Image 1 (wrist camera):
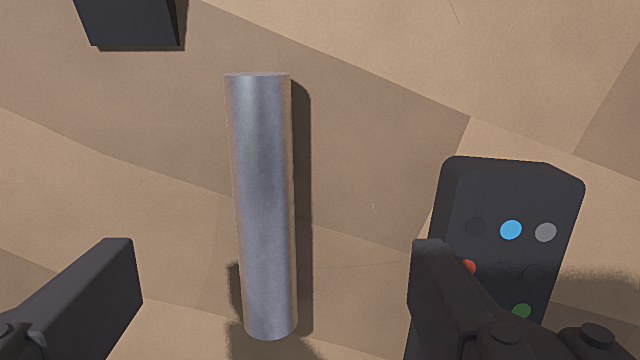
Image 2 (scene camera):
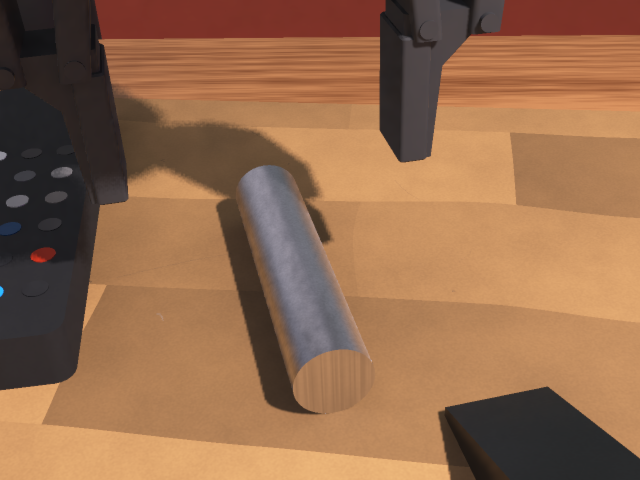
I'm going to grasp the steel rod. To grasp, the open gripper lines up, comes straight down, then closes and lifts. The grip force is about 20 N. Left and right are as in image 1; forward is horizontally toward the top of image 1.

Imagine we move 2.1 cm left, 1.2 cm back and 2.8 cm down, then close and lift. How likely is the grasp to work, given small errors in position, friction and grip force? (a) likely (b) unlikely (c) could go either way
b
